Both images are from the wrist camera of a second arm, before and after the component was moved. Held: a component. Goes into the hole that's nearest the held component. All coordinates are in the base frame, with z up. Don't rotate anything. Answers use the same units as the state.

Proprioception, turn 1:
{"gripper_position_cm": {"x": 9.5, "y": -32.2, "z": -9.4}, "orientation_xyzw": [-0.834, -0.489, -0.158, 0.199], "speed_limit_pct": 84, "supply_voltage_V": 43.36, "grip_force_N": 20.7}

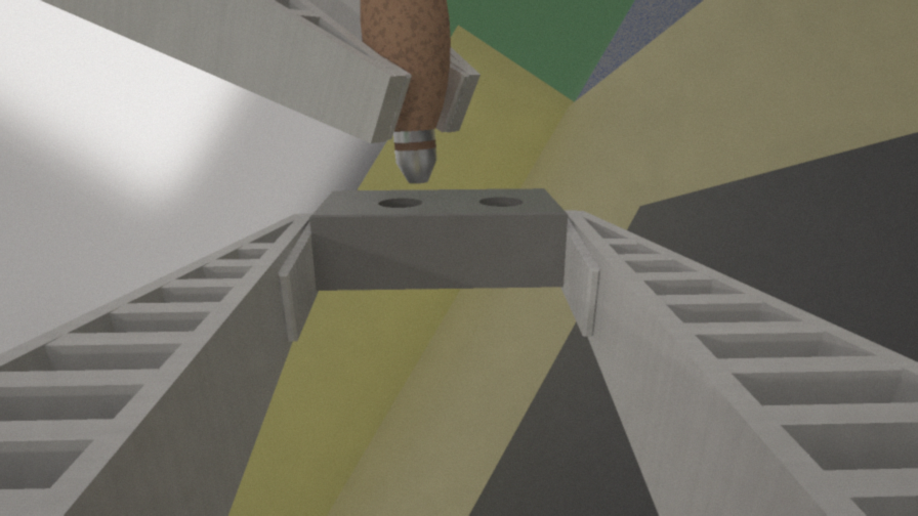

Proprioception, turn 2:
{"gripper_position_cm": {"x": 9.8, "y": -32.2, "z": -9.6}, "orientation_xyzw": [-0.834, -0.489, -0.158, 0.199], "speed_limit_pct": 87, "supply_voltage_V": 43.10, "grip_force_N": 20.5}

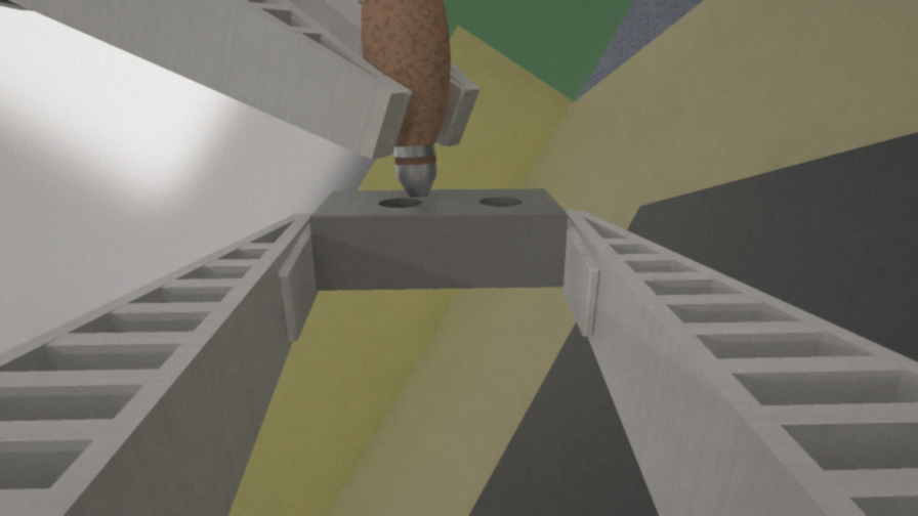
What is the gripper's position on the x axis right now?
9.8 cm
